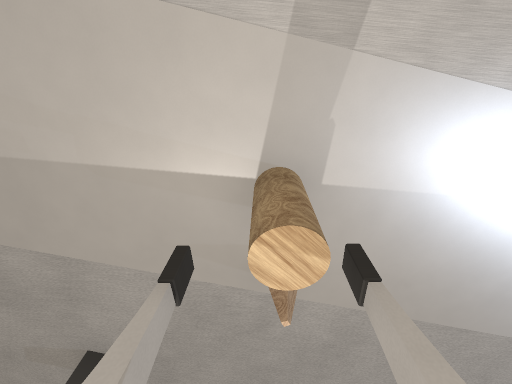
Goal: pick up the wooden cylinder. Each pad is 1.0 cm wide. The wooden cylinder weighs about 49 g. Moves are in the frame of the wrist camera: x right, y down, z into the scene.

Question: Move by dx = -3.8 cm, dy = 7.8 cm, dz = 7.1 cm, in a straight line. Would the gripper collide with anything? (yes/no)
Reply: yes

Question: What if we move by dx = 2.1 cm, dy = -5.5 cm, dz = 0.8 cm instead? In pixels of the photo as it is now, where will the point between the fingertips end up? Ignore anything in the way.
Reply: (310, 132)

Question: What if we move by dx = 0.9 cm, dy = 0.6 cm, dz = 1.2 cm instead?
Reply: (284, 262)
